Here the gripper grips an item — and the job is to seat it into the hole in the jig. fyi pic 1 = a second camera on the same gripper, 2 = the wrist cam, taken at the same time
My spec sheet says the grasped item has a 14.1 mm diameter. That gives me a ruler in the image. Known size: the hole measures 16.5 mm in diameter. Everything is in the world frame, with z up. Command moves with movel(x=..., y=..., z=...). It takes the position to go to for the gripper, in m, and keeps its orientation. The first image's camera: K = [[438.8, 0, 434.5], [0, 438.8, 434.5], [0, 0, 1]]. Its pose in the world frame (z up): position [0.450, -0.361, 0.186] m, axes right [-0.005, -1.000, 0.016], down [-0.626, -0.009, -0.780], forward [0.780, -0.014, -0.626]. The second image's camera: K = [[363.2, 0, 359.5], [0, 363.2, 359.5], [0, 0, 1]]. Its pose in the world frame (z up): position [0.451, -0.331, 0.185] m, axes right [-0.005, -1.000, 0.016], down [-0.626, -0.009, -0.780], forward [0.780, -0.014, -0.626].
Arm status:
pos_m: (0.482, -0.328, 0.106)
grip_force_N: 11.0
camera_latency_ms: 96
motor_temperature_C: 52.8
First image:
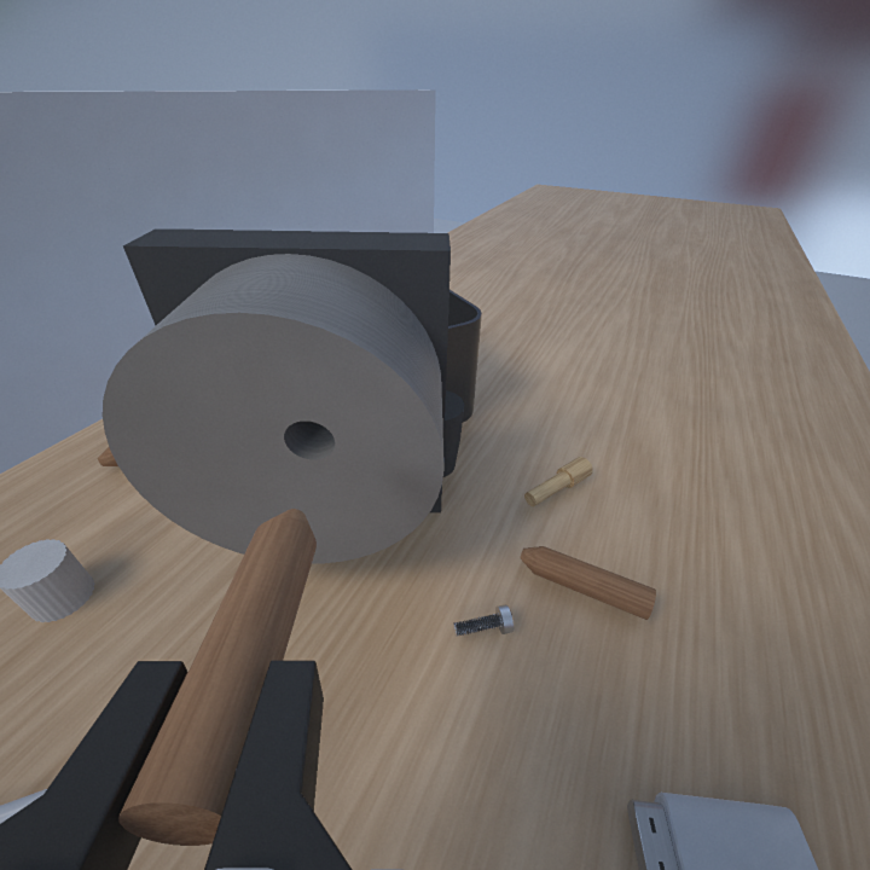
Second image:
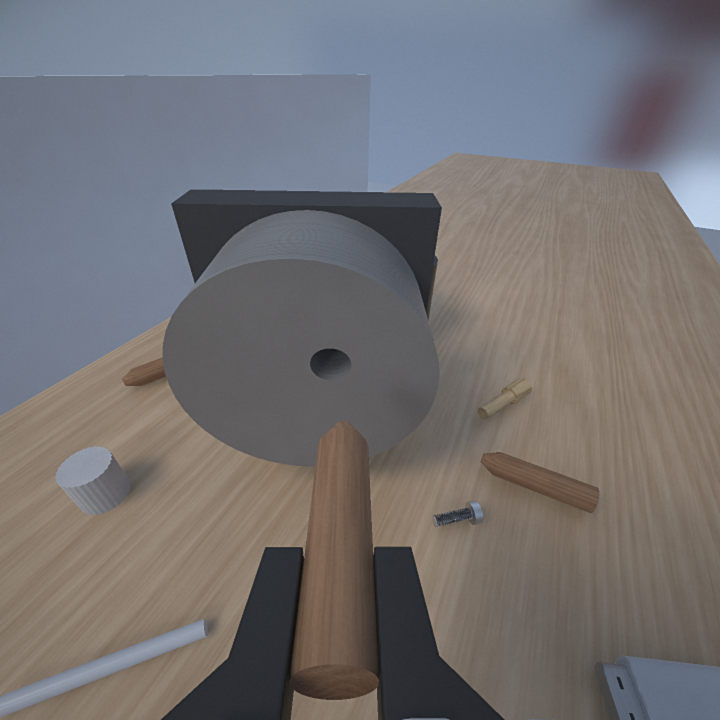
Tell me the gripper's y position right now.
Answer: -0.328 m

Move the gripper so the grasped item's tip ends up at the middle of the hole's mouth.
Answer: movel(x=0.522, y=-0.322, z=0.097)

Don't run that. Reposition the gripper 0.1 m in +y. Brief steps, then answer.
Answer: Now at (0.482, -0.328, 0.106)
Move by (0.000, 0.100, 0.000)
x: 0.482 + 0.000 = 0.482
y: -0.328 + 0.100 = -0.228
z: 0.106 + 0.000 = 0.106
Answer: movel(x=0.482, y=-0.228, z=0.106)

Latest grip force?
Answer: 11.0 N
